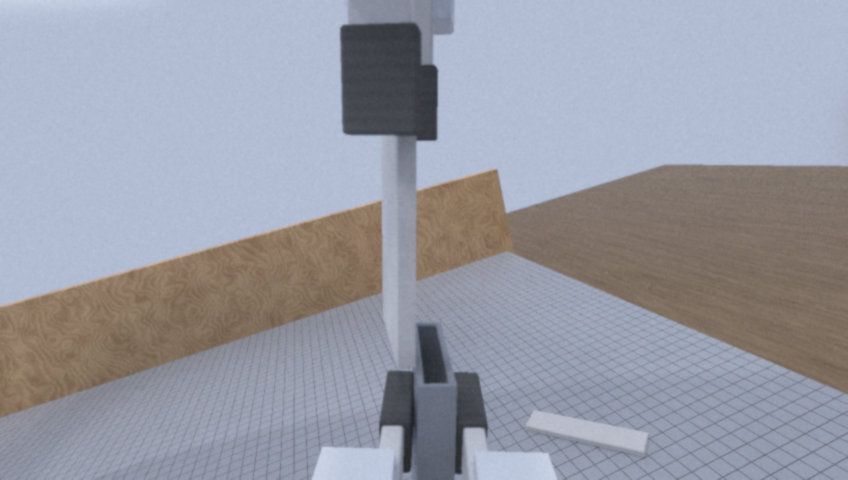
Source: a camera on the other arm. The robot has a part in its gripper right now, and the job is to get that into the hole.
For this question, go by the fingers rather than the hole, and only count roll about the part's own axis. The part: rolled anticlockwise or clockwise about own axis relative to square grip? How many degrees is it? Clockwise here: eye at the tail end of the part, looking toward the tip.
Anticlockwise, 18 degrees
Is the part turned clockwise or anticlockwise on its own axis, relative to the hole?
Anticlockwise
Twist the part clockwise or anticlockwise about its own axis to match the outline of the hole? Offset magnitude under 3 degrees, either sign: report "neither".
Clockwise
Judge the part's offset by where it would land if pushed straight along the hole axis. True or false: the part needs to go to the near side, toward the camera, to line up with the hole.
True
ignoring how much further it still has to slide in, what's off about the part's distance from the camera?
it's too far
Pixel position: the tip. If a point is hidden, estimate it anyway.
[397, 339]
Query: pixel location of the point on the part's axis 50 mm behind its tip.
[396, 159]
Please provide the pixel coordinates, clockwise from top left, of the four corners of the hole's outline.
[417, 324], [435, 324], [448, 382], [424, 382]
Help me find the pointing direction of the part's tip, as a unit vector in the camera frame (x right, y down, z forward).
[-0.01, 0.98, 0.18]
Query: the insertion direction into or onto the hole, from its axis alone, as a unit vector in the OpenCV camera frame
[-0.01, 0.98, 0.18]
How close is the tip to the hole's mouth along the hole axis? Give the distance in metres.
0.0020 m
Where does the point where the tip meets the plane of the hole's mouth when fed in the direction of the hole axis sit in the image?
[397, 346]
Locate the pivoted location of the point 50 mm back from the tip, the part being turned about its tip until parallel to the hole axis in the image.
[396, 159]
